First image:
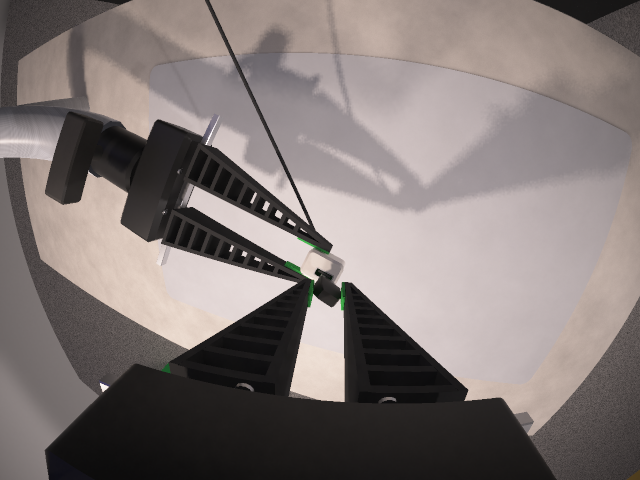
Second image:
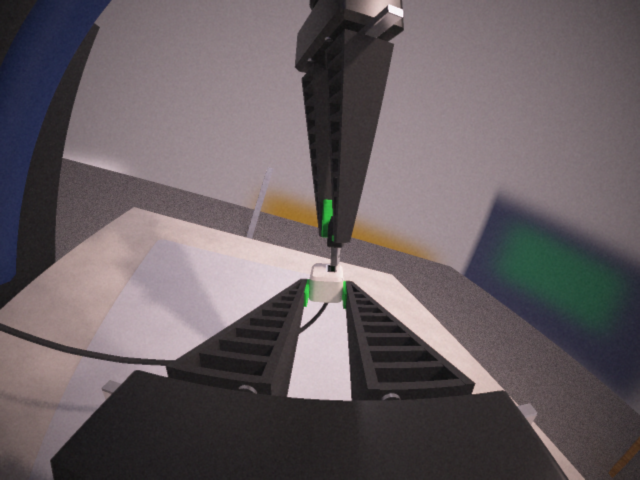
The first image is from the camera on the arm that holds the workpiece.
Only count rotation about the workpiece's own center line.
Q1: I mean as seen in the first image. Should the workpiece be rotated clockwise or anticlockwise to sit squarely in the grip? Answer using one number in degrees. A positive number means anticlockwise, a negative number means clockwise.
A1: 32

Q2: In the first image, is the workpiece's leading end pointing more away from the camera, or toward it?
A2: away

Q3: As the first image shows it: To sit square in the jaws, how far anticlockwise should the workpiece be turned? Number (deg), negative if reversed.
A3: 32
